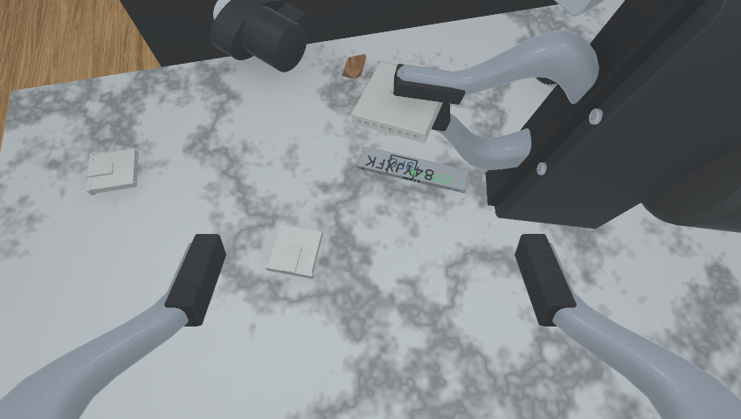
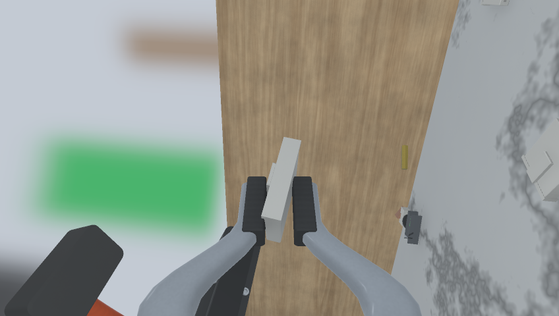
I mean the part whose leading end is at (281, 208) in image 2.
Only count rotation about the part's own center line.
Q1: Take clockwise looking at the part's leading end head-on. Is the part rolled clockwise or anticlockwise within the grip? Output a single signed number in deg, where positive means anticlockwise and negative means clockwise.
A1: 13.9
